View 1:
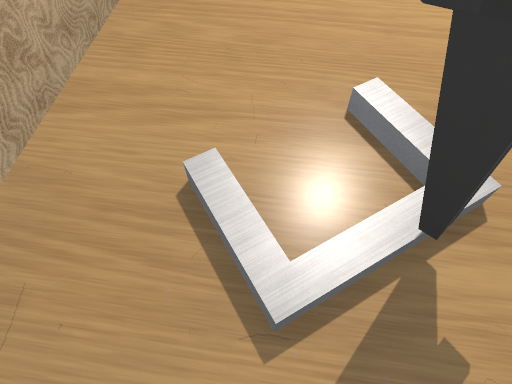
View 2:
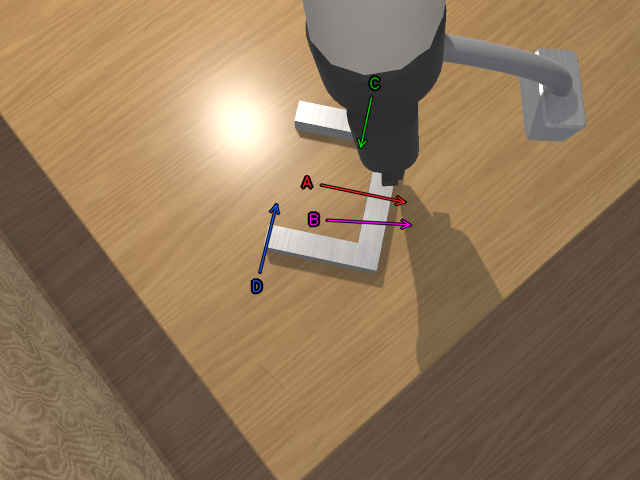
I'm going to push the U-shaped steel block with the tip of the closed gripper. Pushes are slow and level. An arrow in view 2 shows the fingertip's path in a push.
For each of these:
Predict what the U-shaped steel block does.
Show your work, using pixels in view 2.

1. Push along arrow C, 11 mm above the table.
Center of mass: (350, 188)
Path: (371, 96) to (360, 147)
Looking along the push, its line passes 1 mm left of the center of mass.
That leaves almost no lever to turn it.
Answer: It slides along with almost no turn.
